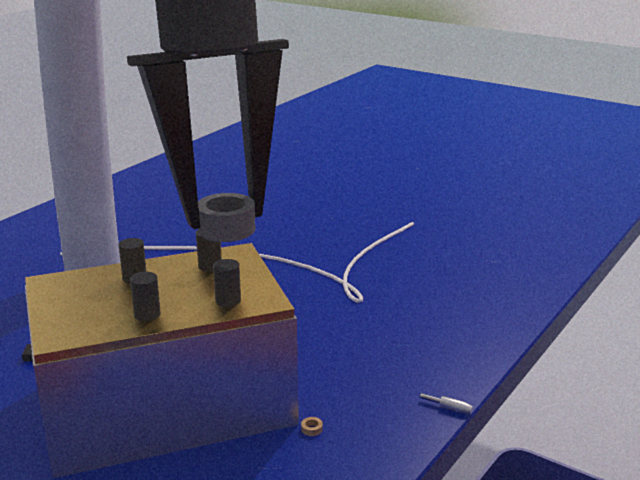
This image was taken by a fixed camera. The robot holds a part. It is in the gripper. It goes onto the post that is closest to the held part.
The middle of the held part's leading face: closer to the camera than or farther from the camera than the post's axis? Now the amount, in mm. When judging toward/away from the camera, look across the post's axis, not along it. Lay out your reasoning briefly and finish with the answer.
Lower end at x=226, y=229, post at x=226, y=264
Gap along the axis ≈ 25.8 mm
Pushed straight on, it lands at x=228, y=262
Its miss has a component of 2.2 px farther from the camera
Scale that way ≈ 0.63 px/mm
Offset = 2.2 / 0.63 = 3.5 mm
Answer: 3.5 mm farther
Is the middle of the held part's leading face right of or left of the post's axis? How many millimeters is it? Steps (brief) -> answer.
Lower end at x=226, y=229, post at x=226, y=264
Gap along the axis ≈ 25.8 mm
Pushed straight on, it lands at x=228, y=262
Its miss has a component of 2.4 px right
Scale that way ≈ 1.39 px/mm
Offset = 2.4 / 1.39 = 1.7 mm
Answer: 1.7 mm right
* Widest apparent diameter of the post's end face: 26 px
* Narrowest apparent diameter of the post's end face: 12 px
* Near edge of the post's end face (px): x=226, y=270
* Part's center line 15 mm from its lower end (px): x=225, y=210
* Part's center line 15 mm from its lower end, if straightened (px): x=225, y=210
